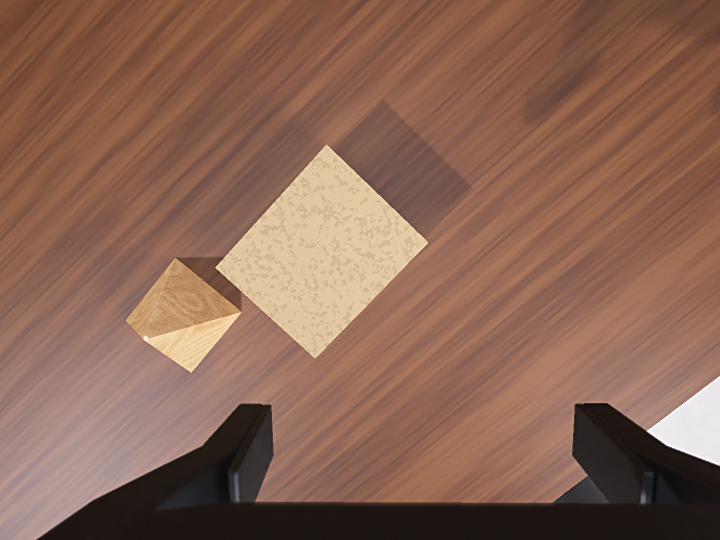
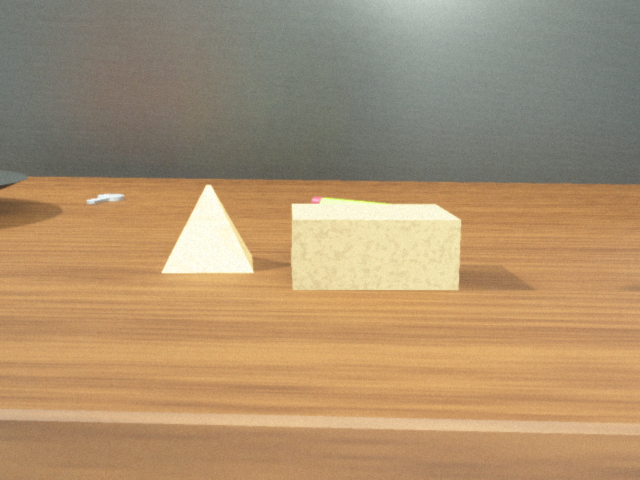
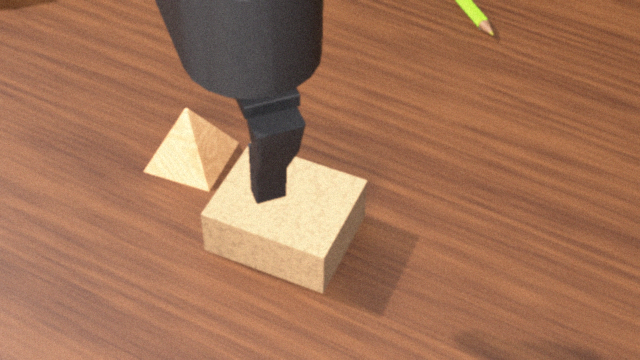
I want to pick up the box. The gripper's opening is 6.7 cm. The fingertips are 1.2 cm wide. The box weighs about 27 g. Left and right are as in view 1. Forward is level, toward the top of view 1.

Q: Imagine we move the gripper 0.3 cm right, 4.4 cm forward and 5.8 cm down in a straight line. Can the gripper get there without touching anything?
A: Yes.
